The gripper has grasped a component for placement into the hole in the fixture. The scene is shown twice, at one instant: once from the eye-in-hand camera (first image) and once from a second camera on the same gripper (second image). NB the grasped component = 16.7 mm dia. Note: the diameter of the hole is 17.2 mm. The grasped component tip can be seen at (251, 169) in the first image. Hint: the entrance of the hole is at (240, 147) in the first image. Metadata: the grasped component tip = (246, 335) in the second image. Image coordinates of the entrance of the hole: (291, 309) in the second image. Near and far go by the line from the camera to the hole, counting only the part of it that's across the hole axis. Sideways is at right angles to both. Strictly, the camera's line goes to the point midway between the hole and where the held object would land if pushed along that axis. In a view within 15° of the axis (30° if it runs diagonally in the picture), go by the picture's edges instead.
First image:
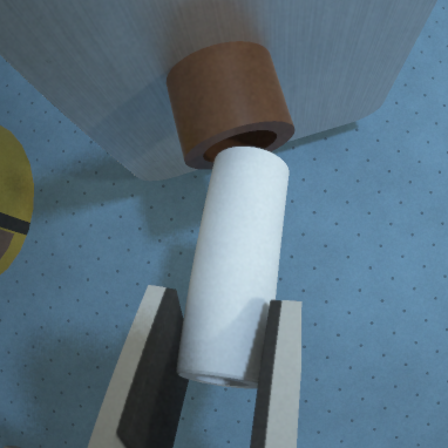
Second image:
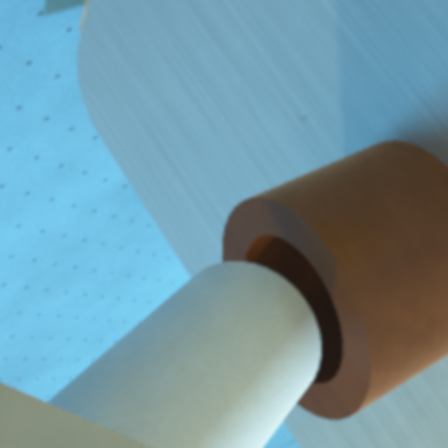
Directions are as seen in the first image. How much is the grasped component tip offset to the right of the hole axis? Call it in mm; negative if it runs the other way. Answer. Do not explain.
1
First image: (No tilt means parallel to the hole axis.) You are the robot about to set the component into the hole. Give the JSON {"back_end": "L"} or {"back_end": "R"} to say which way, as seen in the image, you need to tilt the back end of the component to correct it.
{"back_end": "R"}
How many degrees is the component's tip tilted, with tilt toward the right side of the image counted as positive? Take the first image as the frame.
23.2°
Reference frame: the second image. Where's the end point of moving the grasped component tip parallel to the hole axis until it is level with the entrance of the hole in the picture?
(288, 313)
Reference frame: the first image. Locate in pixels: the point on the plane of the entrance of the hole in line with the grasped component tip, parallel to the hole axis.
(244, 145)
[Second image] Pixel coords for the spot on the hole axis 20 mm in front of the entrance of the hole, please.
(126, 395)
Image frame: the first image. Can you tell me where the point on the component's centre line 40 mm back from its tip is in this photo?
(224, 353)
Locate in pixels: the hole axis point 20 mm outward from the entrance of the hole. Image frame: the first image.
(267, 233)
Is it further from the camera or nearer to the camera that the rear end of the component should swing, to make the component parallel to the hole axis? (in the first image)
Further
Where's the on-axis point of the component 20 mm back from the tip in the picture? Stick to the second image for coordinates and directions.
(149, 438)
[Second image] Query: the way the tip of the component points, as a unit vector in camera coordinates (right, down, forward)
[0.30, -0.24, 0.92]
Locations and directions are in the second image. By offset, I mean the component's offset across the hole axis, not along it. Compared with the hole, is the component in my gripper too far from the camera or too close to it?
It's too far from the camera.
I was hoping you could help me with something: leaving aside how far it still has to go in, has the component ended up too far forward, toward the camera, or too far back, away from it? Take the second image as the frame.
back
